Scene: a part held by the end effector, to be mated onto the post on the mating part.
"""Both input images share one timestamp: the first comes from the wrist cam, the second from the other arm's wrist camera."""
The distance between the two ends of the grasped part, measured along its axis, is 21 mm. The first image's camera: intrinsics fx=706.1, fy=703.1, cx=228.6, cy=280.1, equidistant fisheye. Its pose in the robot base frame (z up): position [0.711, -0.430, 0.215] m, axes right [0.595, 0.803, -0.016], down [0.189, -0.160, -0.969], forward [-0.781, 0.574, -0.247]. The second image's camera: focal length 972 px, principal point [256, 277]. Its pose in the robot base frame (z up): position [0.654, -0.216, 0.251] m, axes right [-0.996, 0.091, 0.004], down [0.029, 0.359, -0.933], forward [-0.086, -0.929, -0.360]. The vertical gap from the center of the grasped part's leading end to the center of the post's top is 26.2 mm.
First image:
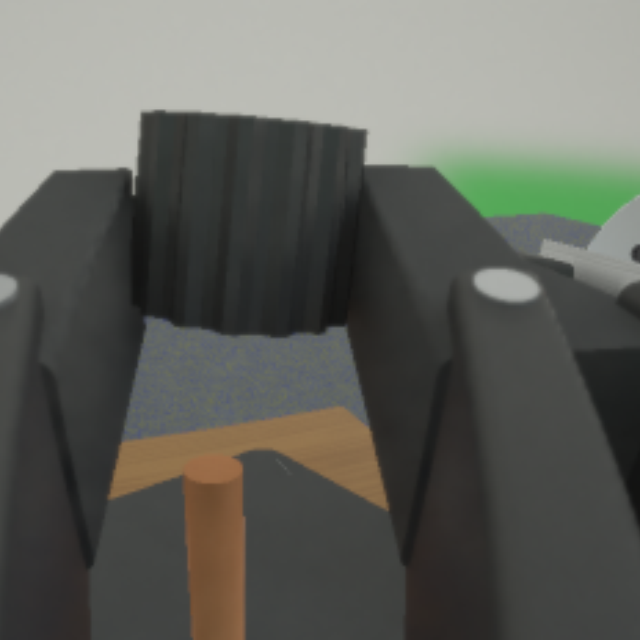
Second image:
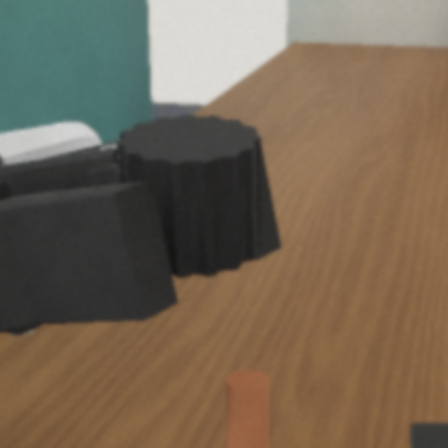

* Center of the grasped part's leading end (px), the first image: [238, 306]
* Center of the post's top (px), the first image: [212, 468]
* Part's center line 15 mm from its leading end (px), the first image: [250, 174]
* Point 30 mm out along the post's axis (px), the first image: [207, 256]
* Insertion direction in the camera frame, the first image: [0.02, 0.97, 0.25]
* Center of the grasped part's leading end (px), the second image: [193, 246]
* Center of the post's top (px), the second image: [247, 379]
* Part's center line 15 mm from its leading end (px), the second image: [190, 169]
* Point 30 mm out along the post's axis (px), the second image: [247, 230]
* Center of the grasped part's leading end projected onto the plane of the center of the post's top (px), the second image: [195, 375]
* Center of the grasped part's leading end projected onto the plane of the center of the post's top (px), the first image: [241, 503]
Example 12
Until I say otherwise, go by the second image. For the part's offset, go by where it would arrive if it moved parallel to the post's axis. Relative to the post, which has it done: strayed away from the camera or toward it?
away
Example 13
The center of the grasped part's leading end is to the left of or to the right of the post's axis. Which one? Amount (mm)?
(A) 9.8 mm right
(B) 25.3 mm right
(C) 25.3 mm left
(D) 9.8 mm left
D
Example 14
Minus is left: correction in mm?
9.8 mm
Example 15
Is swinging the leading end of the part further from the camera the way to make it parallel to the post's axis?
No
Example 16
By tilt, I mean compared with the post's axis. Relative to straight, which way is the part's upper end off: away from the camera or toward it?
Its upper end is off toward the camera.
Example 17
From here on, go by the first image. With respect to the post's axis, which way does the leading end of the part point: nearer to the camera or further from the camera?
Nearer
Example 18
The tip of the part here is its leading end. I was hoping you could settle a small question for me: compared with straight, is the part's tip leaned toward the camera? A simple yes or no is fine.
Yes
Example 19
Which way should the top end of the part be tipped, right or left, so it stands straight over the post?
It should be tipped left.
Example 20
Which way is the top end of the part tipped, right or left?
It's tipped right.
